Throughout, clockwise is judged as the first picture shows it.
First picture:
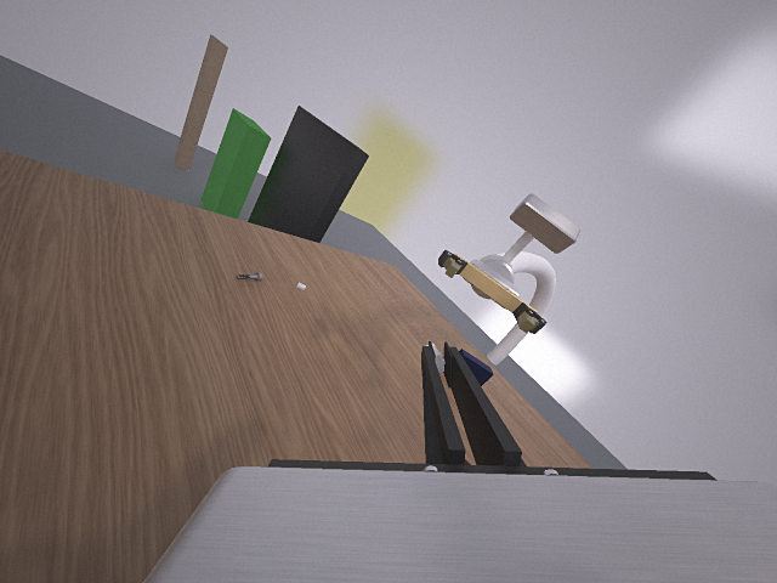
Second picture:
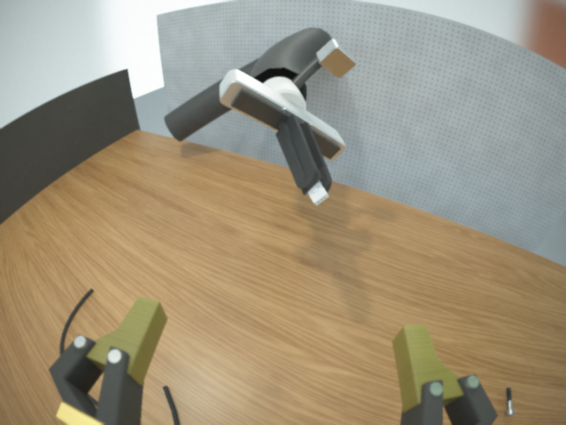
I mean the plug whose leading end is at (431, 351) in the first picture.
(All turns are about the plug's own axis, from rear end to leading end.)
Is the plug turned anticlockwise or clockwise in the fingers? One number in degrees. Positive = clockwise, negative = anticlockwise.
-17

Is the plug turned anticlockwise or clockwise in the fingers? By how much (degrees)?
17° anticlockwise
